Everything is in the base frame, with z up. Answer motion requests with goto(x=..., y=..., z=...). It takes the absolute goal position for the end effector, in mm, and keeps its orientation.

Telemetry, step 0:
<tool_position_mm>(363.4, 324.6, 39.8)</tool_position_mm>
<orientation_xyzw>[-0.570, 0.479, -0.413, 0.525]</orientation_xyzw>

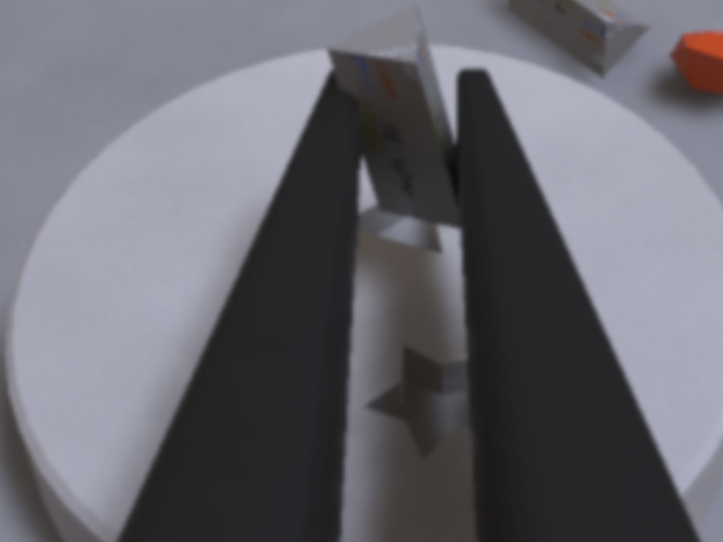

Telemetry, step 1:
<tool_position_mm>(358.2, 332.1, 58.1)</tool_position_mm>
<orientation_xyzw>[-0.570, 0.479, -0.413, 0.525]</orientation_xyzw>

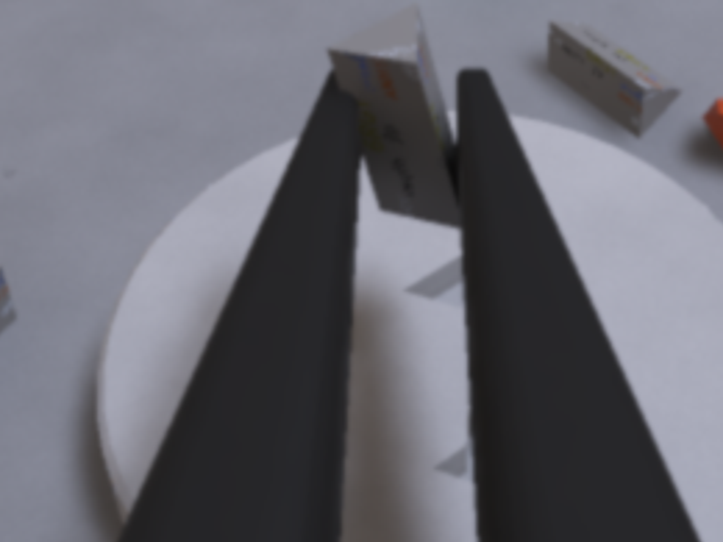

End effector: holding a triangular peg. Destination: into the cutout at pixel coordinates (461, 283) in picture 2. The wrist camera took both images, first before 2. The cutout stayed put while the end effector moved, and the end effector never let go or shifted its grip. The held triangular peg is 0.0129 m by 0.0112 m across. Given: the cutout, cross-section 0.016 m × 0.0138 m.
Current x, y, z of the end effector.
(358.2, 332.1, 58.1)
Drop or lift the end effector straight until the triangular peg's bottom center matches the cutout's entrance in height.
goto(x=358.2, y=332.1, z=26.0)
